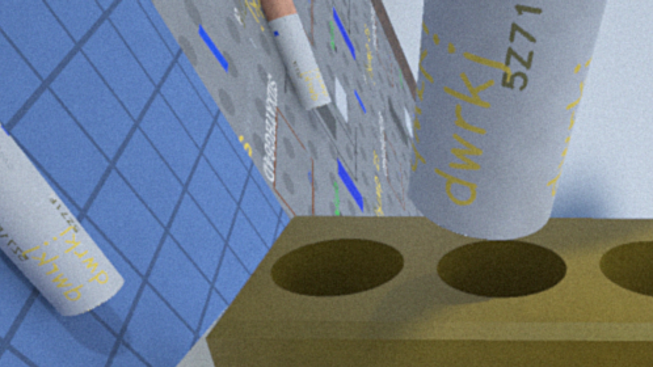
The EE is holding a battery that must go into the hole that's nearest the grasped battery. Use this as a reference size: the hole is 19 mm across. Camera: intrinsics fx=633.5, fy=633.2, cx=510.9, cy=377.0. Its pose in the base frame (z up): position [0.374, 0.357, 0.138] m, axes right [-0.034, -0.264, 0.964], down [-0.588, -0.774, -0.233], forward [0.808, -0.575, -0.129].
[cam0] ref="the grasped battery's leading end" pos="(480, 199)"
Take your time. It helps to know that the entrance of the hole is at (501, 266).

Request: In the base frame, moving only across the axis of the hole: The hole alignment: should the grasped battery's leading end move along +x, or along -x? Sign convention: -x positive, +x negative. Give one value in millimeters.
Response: -5.4

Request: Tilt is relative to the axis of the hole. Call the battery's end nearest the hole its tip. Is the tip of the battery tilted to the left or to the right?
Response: The tip is tilted to the left.

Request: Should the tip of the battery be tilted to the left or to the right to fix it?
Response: The tip should be tilted to the right.

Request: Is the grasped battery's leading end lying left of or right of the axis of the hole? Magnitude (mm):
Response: 2.9 mm left

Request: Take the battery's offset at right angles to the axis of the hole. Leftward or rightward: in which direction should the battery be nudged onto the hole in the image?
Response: Rightward

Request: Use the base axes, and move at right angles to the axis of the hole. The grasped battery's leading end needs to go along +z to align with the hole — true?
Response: yes

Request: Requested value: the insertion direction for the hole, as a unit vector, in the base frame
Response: [0.00, -0.96, -0.27]

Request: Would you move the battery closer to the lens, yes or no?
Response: No

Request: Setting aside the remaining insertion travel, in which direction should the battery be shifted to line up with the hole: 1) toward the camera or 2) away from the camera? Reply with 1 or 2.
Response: 2

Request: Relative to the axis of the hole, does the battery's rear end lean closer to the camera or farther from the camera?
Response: closer

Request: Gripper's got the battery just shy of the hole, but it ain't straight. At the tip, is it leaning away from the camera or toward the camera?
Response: Away

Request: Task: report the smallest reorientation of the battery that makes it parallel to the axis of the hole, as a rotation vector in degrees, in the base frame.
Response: [-10, 3, -10]

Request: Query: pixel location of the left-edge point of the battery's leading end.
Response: (408, 188)

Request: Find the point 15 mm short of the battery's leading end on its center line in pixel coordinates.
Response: (500, 81)

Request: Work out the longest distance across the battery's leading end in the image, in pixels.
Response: 143

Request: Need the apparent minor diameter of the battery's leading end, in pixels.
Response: 75

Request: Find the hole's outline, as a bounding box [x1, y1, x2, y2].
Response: [436, 239, 566, 297]

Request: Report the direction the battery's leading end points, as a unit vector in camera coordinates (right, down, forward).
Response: [-0.19, 0.68, 0.71]

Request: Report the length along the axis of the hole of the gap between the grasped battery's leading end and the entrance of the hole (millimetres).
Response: 12.0

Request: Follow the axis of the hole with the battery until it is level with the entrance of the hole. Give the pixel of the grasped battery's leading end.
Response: (481, 283)
